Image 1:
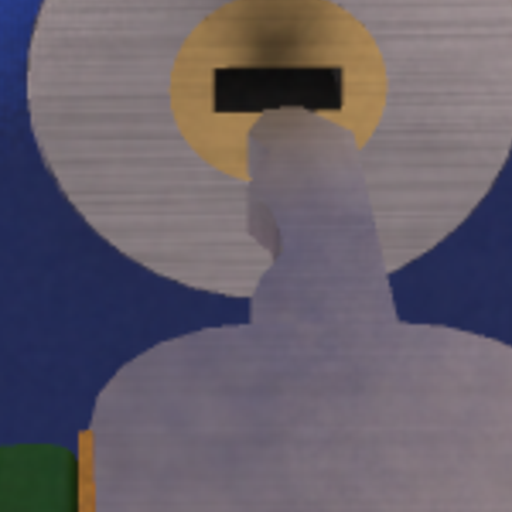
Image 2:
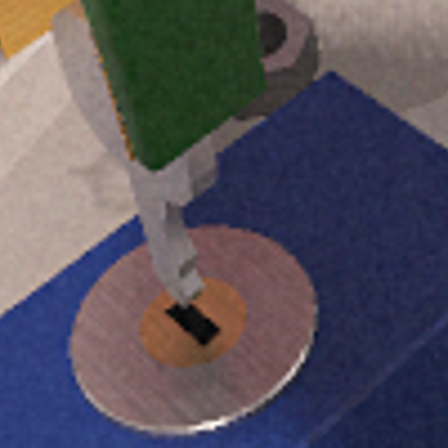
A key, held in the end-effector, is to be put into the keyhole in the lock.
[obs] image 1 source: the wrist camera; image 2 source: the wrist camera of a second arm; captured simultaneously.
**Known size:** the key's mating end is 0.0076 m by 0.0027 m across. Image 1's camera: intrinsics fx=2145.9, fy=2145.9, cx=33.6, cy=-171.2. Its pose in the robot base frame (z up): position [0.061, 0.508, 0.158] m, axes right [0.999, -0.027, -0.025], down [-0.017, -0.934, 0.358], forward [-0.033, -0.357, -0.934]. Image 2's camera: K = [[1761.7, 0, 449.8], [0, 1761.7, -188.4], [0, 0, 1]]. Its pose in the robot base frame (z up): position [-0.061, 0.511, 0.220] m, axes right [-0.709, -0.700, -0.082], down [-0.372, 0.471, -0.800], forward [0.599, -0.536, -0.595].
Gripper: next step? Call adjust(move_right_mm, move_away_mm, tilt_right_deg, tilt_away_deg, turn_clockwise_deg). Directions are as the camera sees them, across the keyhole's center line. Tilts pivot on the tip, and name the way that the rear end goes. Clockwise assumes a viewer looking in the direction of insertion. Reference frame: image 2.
adjust(-0.1, 0.0, 0, 0, 0)
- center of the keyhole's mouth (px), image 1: (278, 89)
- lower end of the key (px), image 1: (284, 128)
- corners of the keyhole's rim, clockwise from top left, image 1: (213, 67), (343, 65), (341, 111), (213, 112)
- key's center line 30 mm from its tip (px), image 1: (337, 436)
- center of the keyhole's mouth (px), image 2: (193, 321)
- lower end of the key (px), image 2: (187, 296)
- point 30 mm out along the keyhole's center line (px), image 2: (149, 159)
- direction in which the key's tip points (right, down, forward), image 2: [0.08, 0.80, 0.60]
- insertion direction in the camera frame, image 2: [0.08, 0.80, 0.59]
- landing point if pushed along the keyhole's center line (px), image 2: (193, 321)
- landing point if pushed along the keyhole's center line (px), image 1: (277, 90)
